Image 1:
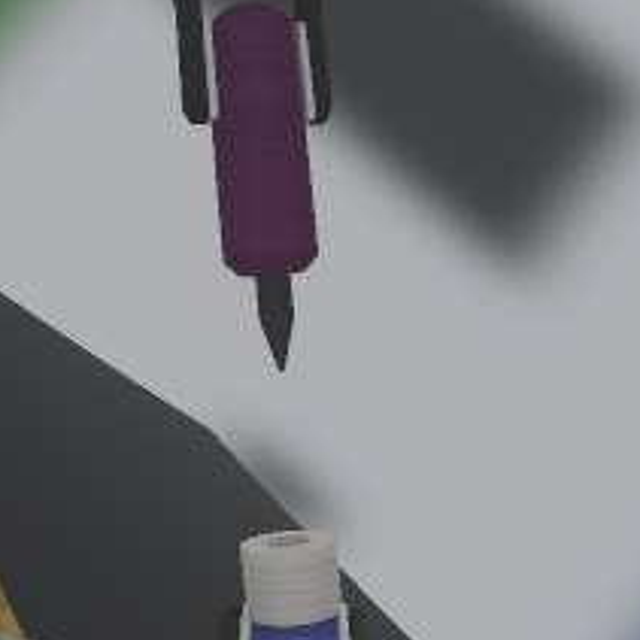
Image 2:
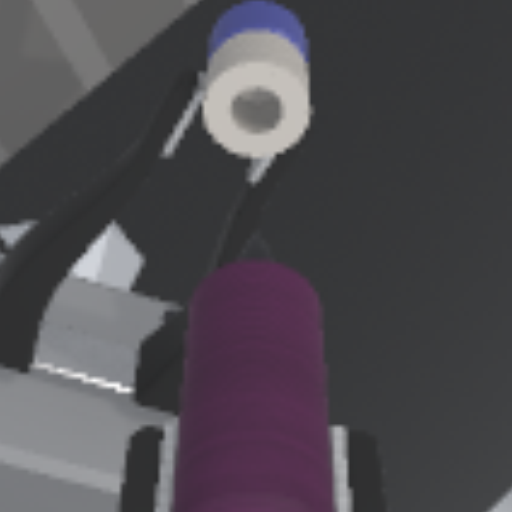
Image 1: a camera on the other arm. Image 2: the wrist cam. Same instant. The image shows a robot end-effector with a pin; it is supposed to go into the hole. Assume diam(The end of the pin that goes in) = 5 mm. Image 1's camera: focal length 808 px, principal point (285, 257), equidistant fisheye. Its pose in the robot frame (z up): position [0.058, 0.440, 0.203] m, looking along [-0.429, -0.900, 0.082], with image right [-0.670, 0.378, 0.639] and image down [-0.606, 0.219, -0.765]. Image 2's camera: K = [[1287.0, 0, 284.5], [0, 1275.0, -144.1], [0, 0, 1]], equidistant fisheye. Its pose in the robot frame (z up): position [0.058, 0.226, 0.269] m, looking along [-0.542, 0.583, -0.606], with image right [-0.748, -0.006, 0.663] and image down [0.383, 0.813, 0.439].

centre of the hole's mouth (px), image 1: (287, 541)
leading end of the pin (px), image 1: (281, 372)
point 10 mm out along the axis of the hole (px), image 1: (281, 474)
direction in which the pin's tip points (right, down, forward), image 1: [0.10, 0.99, -0.13]
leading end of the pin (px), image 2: (255, 235)
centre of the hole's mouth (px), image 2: (256, 110)
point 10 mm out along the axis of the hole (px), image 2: (256, 146)
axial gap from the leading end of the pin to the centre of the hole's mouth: 25 mm
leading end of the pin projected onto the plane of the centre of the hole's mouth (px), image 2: (257, 136)
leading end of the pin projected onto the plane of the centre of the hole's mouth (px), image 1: (298, 546)
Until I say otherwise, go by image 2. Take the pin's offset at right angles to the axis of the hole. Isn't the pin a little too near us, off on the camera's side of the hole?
No
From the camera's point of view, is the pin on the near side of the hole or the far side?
The far side.
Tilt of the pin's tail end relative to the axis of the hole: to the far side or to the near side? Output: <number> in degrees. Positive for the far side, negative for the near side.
-1
